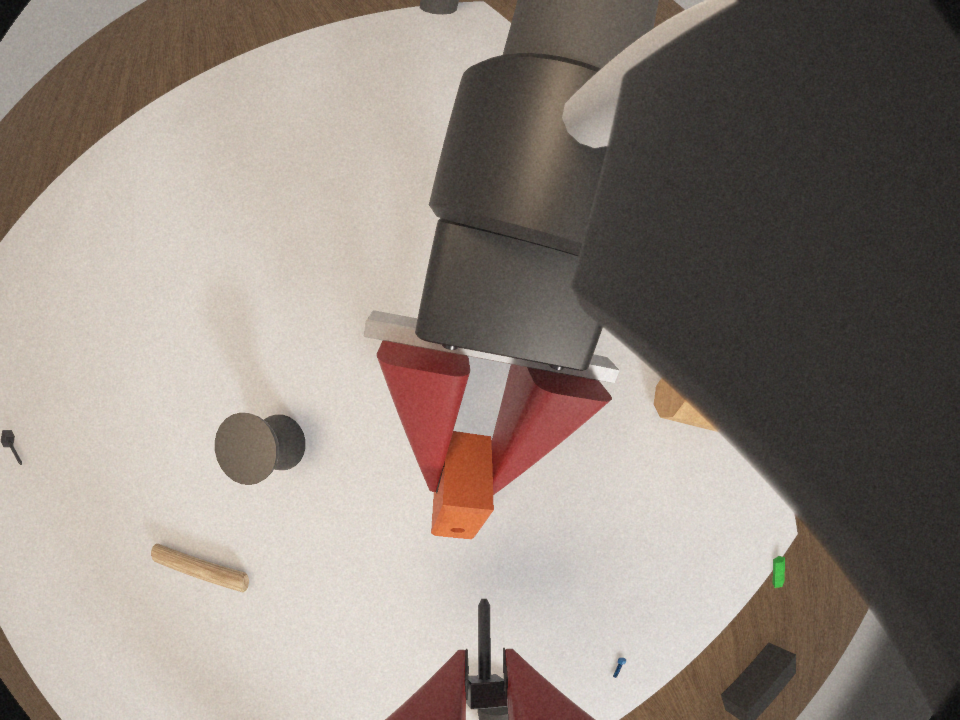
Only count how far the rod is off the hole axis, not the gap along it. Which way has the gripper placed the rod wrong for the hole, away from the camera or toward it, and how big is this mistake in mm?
Toward the camera, 3 mm.

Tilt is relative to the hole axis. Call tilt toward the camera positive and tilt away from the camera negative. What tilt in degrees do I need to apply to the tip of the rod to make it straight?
-12°

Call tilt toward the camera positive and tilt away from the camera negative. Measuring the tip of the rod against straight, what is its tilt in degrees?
+12°

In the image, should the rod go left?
Yes

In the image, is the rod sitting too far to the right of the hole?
Yes
